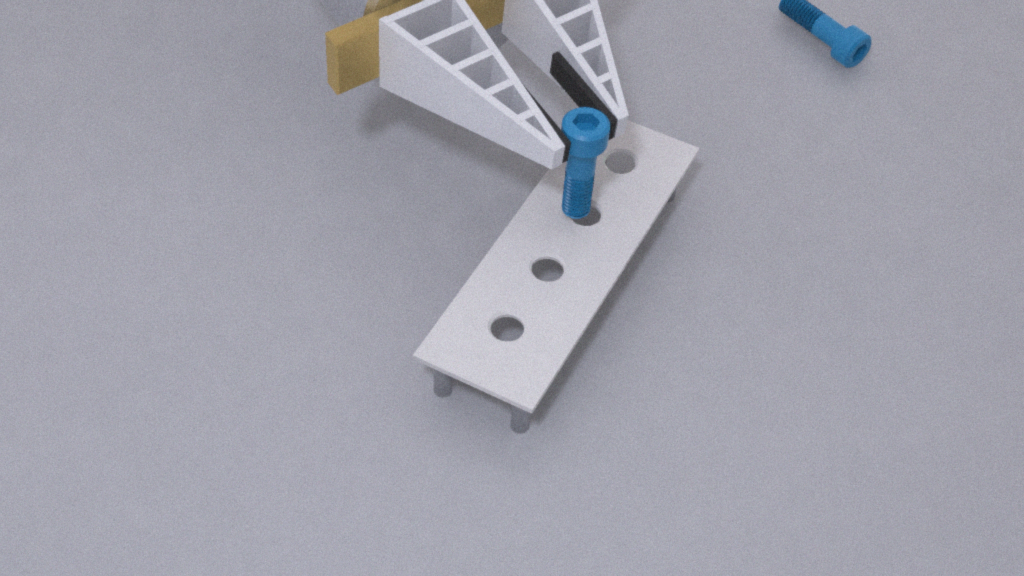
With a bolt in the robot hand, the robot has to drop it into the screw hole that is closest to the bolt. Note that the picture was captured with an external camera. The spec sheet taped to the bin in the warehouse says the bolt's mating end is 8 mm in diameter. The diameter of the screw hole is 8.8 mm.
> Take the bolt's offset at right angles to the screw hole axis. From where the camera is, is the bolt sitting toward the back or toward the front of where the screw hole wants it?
front
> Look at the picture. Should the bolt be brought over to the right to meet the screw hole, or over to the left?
right
